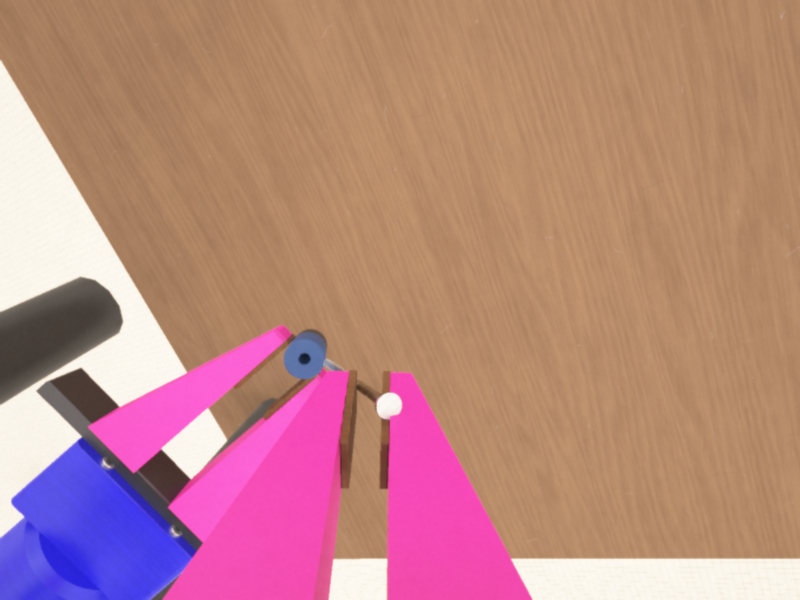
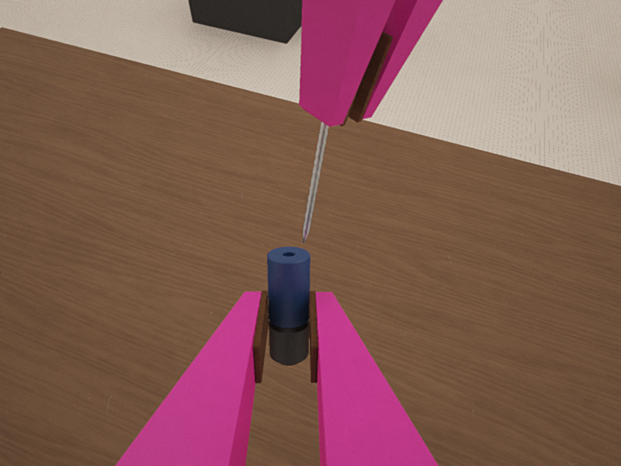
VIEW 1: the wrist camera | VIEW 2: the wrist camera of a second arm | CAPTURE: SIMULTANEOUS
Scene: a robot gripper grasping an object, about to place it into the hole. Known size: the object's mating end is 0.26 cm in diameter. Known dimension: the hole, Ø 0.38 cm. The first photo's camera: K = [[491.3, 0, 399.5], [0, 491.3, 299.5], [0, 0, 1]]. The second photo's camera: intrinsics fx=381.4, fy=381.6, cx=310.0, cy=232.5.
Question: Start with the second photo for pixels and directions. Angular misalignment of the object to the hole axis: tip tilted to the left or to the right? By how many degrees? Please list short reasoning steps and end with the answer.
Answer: Tip at (303, 242)
30 mm back along its center line: (320, 149)
If it were straight, that would be at (304, 147)
The difference has a component of 16.7 px to the right
At about 3.29 px/mm, that's 16.7 / 3.29 = 5.1 mm
Its rear end leans asin(5.1 / 30) = 10° that way, so its tip points to the left
So: left, 10°

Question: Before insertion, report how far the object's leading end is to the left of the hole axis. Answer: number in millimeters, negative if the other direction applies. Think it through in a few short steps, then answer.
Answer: Tip at (303, 242), hole at (288, 253)
Gap along the axis ≈ 2.0 mm
Pushed straight in, it lands at (303, 248)
Its miss has a component of 15.0 px to the right
Scale that way ≈ 3.15 px/mm
Offset = 15.0 / 3.15 = 4.8 mm
So: -4.8

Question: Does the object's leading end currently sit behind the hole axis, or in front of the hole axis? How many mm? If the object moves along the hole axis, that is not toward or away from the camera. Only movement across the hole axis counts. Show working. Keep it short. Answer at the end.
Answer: Tip at (303, 242), hole at (288, 253)
Gap along the axis ≈ 2.0 mm
Pushed straight in, it lands at (303, 248)
Its miss has a component of 5.3 px away from the viewer
Scale that way ≈ 1.16 px/mm
Offset = 5.3 / 1.16 = 4.6 mm
So: behind, 4.6 mm

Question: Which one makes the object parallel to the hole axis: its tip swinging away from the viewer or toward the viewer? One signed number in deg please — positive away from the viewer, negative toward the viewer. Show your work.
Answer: If it were straight, the object would be seen about 70° from end-on
It's seen about 80° from end-on
Its rear end leans 80 - 70 = 10° away from the viewer, so its tip points toward the viewer
So: 10
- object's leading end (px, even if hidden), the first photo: (324, 361)
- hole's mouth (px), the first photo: (304, 359)
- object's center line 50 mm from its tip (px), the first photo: (371, 394)
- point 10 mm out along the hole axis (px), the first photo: (302, 363)
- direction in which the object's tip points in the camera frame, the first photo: [-0.36, -0.04, 0.93]
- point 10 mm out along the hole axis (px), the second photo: (288, 223)
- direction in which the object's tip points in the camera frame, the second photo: [-0.18, 0.97, 0.14]
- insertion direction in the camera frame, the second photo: [-0.01, 0.95, 0.32]
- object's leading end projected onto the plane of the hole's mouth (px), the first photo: (324, 360)
